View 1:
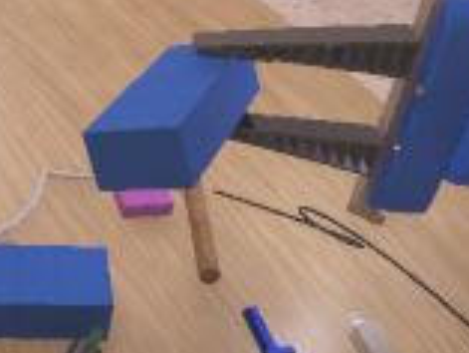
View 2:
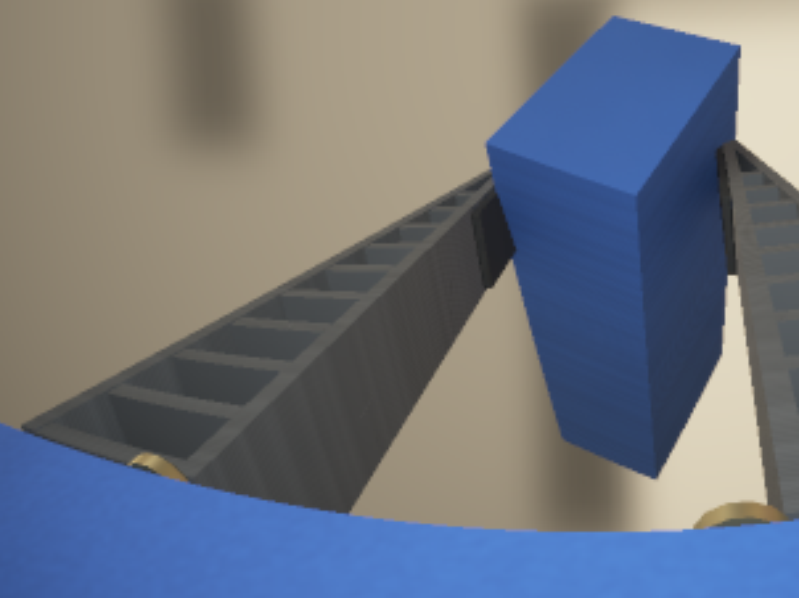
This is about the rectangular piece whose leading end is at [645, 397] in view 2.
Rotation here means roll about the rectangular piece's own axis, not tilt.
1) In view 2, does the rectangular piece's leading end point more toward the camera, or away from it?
Away
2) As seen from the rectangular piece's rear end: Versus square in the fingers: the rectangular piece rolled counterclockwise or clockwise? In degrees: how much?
26 degrees clockwise
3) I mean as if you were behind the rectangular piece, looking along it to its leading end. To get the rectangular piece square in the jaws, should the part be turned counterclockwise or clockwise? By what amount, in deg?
26 degrees counterclockwise
